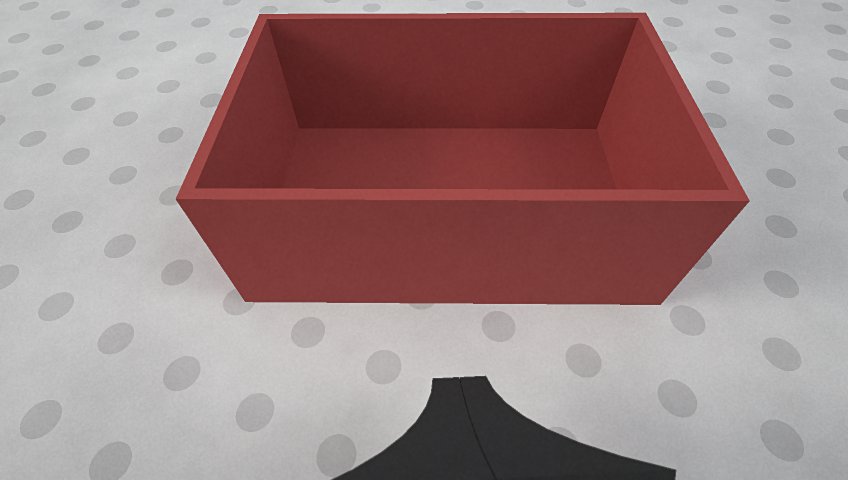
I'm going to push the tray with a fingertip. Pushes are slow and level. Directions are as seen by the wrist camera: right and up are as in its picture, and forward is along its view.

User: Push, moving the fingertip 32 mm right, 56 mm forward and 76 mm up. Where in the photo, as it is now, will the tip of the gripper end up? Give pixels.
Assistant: (528, 149)

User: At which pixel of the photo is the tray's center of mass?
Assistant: (450, 166)

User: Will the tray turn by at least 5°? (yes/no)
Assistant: yes

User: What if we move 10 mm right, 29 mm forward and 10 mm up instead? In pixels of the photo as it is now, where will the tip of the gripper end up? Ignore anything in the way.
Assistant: (482, 332)

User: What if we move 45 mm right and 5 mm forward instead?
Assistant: (621, 384)

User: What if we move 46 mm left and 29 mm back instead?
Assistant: (244, 437)

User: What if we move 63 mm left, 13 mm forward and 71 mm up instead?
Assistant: (244, 137)
